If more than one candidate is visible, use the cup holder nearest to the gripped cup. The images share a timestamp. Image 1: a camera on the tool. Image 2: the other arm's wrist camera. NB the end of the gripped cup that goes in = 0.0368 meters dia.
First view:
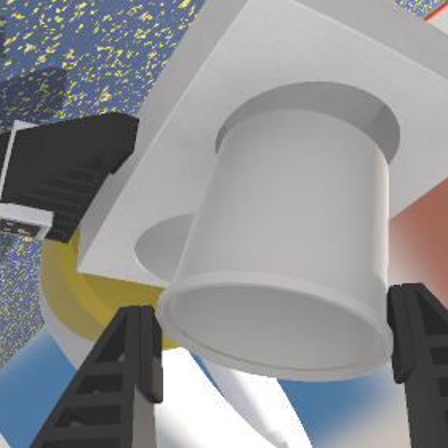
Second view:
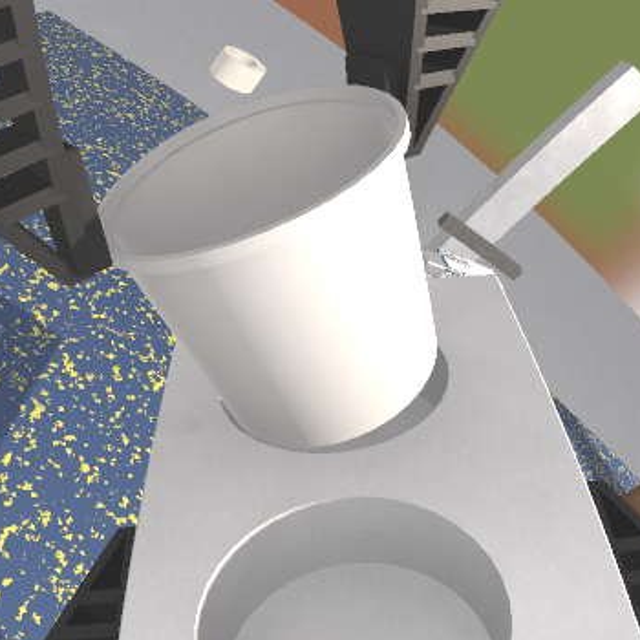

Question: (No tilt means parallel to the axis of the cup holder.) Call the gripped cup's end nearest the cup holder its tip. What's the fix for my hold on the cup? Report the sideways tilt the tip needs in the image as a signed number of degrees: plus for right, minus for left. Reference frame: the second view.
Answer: -12°
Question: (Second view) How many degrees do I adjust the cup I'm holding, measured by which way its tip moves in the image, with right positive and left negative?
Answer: -12°
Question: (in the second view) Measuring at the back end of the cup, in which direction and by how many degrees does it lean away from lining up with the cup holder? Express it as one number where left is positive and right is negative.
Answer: +12°
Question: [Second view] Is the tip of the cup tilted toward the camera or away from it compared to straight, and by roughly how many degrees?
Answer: Away from the camera, 7°
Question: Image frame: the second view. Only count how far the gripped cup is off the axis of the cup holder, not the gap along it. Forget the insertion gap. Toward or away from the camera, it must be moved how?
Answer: Away from the camera
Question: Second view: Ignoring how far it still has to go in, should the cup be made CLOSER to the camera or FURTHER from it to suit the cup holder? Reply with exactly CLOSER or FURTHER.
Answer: FURTHER
